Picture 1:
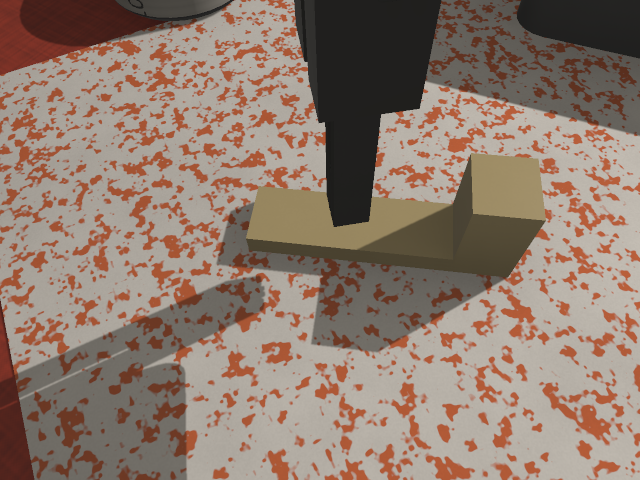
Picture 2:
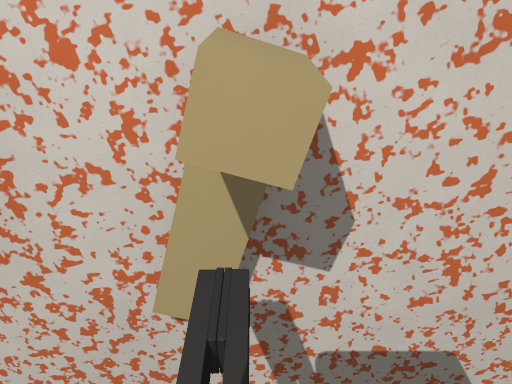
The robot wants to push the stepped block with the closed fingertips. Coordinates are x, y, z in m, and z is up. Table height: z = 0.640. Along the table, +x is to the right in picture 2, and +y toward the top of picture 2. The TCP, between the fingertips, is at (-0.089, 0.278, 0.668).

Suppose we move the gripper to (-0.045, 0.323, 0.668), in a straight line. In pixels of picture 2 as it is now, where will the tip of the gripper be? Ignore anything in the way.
(400, 141)

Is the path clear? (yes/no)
yes
